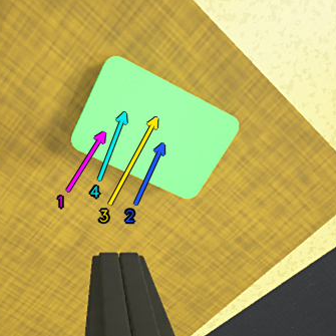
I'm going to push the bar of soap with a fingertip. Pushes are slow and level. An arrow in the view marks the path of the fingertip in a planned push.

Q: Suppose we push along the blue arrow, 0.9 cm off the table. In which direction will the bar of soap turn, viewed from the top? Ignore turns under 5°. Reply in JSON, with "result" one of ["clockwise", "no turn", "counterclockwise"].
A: {"result": "counterclockwise"}
